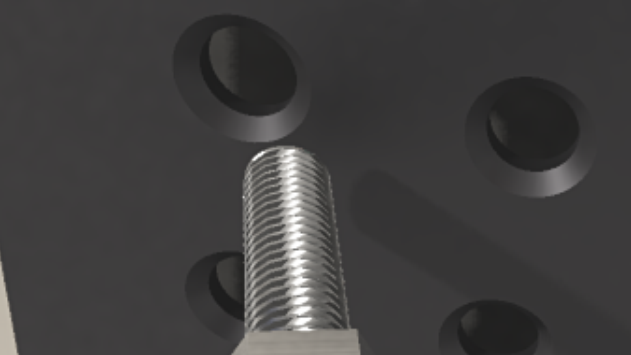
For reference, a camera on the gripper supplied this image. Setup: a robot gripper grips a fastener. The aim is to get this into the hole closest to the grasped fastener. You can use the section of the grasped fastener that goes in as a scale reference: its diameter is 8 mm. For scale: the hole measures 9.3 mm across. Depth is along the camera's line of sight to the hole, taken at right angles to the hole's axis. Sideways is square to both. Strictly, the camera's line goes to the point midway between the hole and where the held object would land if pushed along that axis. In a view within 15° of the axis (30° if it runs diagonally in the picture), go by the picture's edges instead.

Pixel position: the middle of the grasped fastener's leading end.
[287, 180]
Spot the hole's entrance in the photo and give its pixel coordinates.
[242, 80]
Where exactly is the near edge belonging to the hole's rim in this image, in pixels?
[264, 45]
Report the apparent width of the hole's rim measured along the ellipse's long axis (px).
105 px
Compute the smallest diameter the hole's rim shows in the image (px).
82 px
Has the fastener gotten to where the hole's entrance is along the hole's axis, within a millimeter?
No
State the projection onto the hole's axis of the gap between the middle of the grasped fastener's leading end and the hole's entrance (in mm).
6.1 mm
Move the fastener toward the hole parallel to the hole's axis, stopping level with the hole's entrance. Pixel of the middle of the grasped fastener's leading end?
[305, 150]
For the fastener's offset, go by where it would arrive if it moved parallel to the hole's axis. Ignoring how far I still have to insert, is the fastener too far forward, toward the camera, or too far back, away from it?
It's too far back.
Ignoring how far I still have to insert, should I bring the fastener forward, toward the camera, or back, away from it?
I should bring it forward.
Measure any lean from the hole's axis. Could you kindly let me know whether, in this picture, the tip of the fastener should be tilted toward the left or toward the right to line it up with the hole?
The tip should be tilted toward the right.
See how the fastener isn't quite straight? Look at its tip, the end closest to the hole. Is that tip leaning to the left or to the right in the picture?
Left
